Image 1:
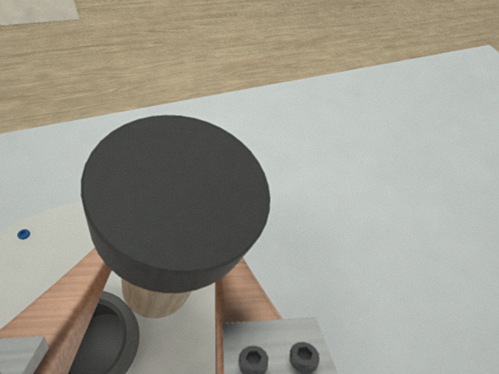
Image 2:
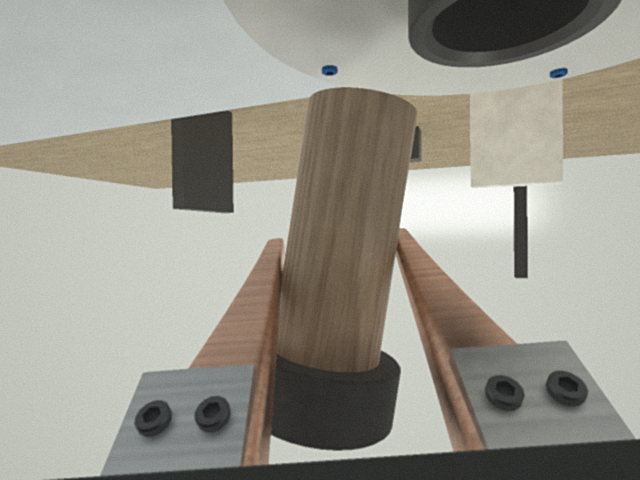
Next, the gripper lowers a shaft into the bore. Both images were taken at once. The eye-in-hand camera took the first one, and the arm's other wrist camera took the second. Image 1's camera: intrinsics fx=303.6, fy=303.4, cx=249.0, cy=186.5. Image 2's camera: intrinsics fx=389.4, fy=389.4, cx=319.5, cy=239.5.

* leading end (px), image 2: (362, 109)
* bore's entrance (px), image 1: (83, 340)
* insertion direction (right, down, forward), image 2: [-0.01, -1.00, -0.01]
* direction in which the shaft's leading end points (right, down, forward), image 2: [0.15, -0.99, -0.01]

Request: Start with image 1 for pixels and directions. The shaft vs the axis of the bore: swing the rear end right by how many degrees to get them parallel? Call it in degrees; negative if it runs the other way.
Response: -9

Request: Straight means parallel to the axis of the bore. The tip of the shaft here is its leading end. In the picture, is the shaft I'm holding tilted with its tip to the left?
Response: Yes
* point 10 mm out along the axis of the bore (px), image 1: (73, 337)
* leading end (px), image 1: (158, 282)

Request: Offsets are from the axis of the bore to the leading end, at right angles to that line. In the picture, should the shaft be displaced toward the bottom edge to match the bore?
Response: Yes
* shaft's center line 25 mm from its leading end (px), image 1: (164, 260)
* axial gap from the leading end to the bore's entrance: 9.1 mm
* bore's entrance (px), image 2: (505, 27)
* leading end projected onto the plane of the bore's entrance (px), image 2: (361, 70)
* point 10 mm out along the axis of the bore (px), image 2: (505, 81)
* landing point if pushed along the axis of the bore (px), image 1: (160, 288)

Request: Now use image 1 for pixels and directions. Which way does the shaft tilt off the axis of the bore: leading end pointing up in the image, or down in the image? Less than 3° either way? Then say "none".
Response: none
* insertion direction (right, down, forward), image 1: [-0.15, 0.53, 0.83]

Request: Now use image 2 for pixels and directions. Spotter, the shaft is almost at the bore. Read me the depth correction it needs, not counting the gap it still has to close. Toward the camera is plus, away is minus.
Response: +10.6 mm

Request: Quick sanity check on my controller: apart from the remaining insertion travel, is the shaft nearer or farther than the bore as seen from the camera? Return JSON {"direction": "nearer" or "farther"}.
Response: {"direction": "farther"}

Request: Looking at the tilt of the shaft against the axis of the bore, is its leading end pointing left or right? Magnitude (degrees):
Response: 9° right

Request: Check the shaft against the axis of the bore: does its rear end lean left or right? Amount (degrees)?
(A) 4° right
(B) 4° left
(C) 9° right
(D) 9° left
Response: D
